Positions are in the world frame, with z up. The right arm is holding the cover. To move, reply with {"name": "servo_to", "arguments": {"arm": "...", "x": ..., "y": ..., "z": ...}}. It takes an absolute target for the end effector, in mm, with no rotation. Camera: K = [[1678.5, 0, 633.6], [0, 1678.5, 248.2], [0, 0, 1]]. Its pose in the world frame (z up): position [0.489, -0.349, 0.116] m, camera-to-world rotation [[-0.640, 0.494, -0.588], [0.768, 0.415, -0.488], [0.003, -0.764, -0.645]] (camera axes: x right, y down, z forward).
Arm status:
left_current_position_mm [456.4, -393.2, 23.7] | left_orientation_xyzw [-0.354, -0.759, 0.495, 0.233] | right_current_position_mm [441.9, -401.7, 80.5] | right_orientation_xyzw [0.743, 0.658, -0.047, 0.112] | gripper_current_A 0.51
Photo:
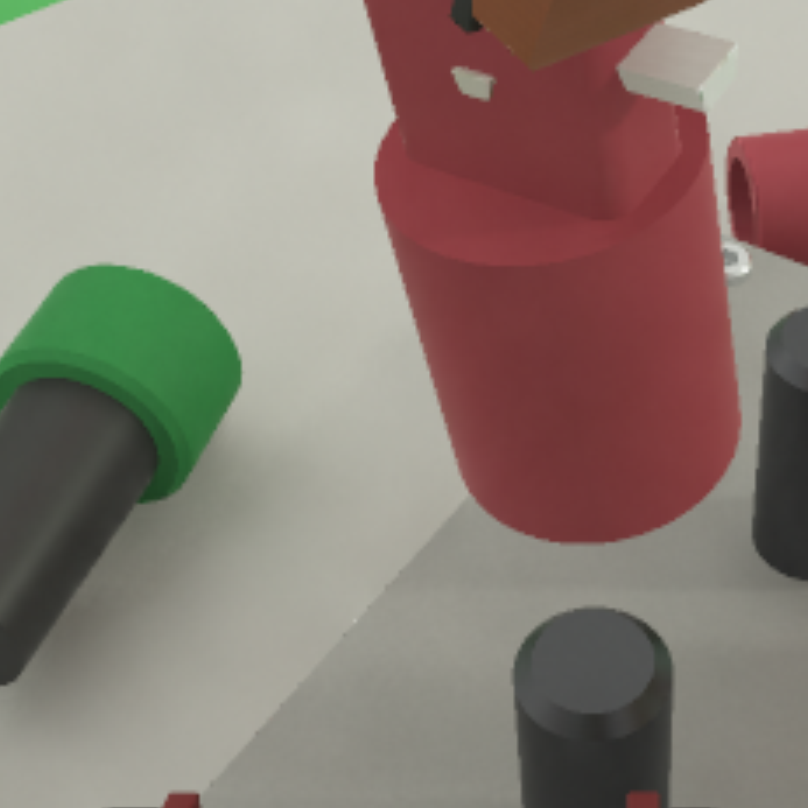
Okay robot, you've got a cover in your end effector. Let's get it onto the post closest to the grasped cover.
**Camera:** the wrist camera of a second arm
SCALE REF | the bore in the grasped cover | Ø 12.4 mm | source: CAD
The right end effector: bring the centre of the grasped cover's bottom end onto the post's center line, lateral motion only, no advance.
{"name": "servo_to", "arguments": {"arm": "right", "x": 441.2, "y": -403.1, "z": 80.5}}
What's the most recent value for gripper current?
0.51 A
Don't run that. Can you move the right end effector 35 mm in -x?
{"name": "servo_to", "arguments": {"arm": "right", "x": 406.9, "y": -401.7, "z": 80.5}}
